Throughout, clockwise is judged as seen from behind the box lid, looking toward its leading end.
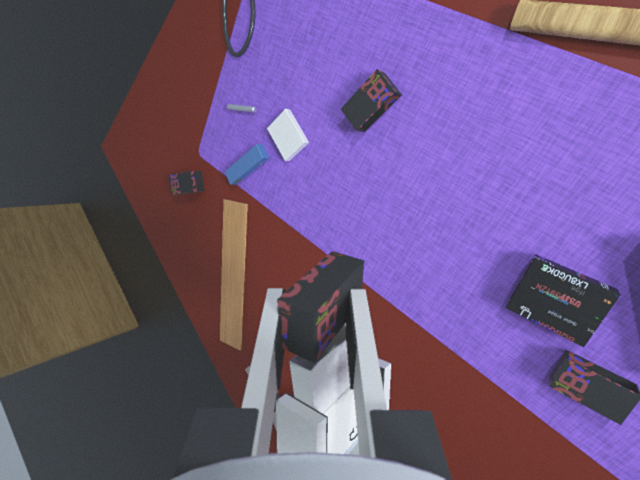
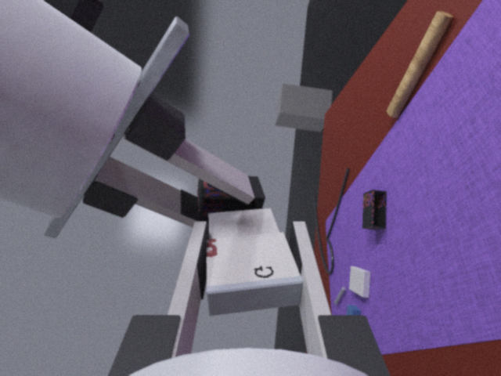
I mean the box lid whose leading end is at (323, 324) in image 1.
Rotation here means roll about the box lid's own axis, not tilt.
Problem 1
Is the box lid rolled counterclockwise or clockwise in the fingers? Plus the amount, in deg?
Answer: clockwise, 30°

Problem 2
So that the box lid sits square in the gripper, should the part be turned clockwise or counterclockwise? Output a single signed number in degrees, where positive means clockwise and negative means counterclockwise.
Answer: -30
